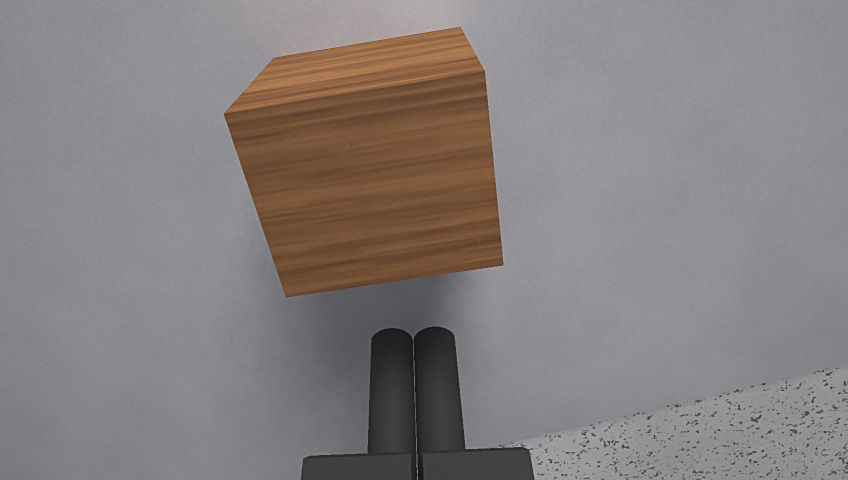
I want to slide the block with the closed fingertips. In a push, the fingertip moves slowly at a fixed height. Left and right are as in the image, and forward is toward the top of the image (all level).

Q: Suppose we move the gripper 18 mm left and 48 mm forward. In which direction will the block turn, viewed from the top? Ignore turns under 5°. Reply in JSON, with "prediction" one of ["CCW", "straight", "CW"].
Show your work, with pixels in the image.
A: The push goes from (413, 347) to (318, 161).
In the image, it goes mostly up.
The center of mass is at (379, 152). Projected to the push's height, it's at (380, 134).
The push's line passes left of the center of mass.
Pushing up, left of the center of mass, turns it clockwise.
Answer: {"prediction": "CW"}
